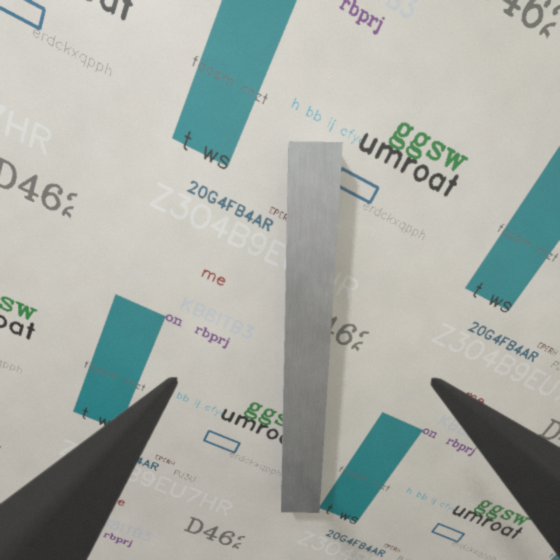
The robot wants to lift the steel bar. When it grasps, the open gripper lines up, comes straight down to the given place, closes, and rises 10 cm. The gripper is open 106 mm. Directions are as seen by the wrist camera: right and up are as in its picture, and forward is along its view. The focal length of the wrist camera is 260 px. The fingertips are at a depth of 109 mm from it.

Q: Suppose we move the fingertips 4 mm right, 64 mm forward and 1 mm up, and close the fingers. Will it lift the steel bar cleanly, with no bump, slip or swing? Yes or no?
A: Yes
